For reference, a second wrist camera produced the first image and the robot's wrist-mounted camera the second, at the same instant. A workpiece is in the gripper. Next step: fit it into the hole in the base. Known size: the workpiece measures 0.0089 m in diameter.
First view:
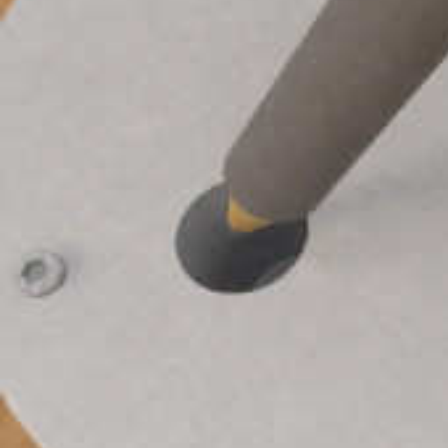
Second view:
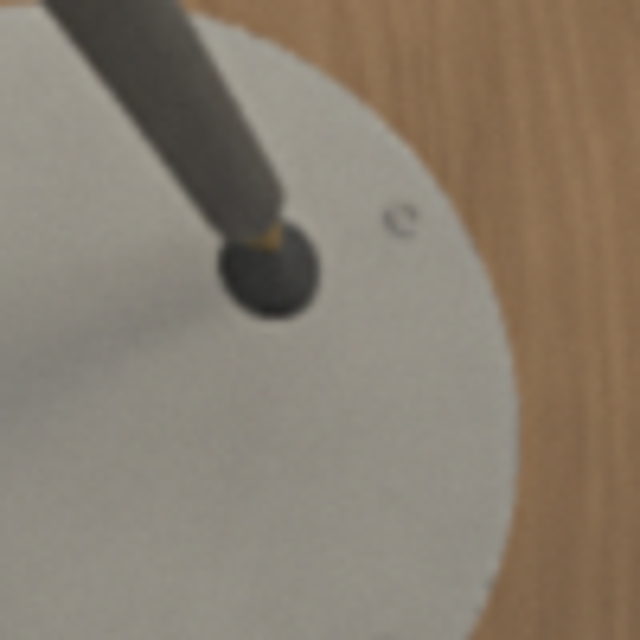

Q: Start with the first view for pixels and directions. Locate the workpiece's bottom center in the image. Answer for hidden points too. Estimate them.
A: x=233, y=233
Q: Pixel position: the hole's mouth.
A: x=242, y=234
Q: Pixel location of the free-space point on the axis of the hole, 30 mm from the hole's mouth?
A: x=122, y=96
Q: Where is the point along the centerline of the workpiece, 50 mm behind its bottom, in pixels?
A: x=379, y=39
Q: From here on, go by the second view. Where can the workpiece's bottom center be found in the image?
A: x=275, y=252
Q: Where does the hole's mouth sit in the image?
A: x=270, y=267
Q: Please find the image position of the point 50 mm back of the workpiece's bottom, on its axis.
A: x=160, y=72
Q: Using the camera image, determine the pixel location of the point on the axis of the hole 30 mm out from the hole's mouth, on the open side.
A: x=366, y=162
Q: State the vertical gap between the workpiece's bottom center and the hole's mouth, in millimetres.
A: 2 mm
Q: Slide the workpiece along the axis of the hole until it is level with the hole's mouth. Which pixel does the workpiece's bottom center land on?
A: x=269, y=259
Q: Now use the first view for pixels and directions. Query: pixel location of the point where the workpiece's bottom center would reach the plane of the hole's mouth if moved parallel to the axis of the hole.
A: x=241, y=242
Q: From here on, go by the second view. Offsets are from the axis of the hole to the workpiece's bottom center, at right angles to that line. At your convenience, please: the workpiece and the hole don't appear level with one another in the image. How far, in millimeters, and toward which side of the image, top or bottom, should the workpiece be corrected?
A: Toward the bottom, 1 mm
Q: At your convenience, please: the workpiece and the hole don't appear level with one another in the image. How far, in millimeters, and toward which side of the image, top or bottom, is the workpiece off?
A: Toward the top, 1 mm
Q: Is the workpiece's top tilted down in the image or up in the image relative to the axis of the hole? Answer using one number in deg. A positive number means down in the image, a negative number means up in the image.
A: -1
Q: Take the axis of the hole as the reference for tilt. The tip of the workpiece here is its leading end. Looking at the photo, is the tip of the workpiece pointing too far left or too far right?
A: It's pointing too far right.
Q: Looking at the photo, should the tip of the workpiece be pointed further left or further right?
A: It should be pointed further left.
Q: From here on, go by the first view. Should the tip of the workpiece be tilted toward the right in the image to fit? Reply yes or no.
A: yes
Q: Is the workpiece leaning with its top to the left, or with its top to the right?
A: Top to the right
